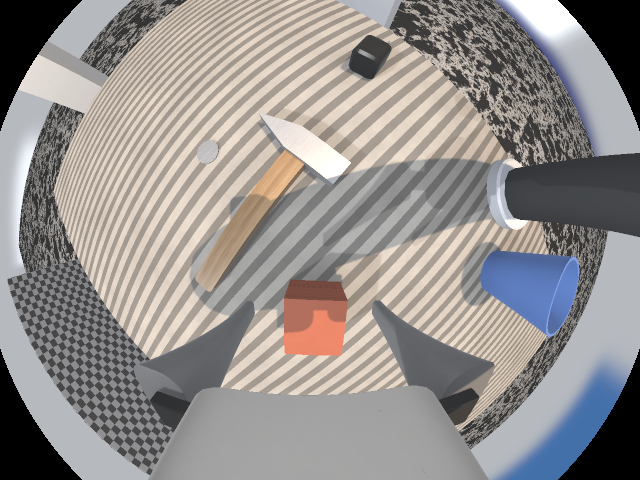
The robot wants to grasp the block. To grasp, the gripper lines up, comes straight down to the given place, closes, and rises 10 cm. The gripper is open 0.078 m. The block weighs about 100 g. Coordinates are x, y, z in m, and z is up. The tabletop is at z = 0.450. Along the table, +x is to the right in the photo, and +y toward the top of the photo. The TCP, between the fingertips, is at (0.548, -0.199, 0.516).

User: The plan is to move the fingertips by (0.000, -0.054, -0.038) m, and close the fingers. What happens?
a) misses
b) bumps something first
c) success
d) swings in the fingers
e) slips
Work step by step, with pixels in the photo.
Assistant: Open fingertips: (271, 343) and (356, 342)
Their height above the table: 0.028 m
Way in: clear.
The fingers overlap it by 0.019 m from their tips.
Width at the pads: 0.046 m
Once gripped, the pads press on it head-on.
Weight: about 100 g
Center of mass: (314, 316), 0.025 m horizontally from the middle of where it's gripped
The pads can hold that.
Answer: c
